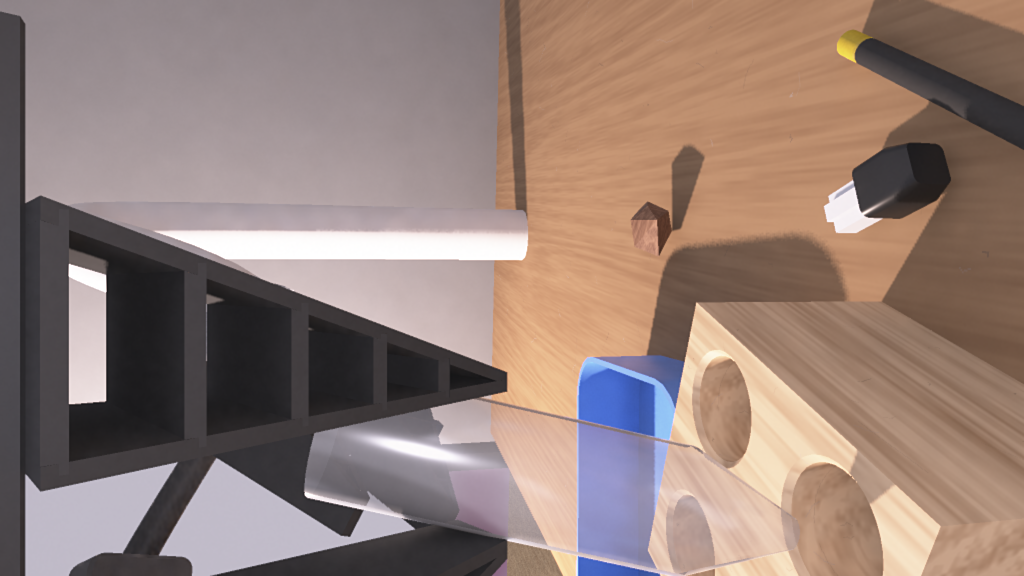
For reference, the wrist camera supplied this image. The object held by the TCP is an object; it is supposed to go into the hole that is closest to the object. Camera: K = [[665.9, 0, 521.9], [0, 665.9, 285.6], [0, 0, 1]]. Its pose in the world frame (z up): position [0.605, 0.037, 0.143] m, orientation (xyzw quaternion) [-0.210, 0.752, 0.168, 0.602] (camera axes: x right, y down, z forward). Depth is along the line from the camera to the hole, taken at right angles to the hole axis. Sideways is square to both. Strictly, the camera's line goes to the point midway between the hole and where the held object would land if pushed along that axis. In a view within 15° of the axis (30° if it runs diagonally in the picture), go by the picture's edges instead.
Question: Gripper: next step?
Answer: Tilt the object's rear end 16° down in the image and 3° towards the camera, pivoting on its tip. Shift the object 0.13 cm towards the camera. Then guide it straight in.
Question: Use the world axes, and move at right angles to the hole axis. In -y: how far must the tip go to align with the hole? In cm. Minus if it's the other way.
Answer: +0.08
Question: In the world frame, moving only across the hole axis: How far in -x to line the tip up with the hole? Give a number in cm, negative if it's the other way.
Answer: +0.12
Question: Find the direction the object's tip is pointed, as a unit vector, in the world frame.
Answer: [-0.25, 0.12, -0.96]
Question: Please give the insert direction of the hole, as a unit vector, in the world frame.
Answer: [0.00, 0.00, -1.00]
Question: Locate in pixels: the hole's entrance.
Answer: (826, 533)
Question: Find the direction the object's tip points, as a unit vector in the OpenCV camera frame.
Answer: [0.97, 0.23, 0.06]
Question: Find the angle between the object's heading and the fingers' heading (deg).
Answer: 43
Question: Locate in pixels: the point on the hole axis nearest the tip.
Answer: (796, 535)
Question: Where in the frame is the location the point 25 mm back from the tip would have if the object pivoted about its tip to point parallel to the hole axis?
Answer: (670, 544)
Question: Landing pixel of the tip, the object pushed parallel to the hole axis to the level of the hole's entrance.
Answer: (821, 530)
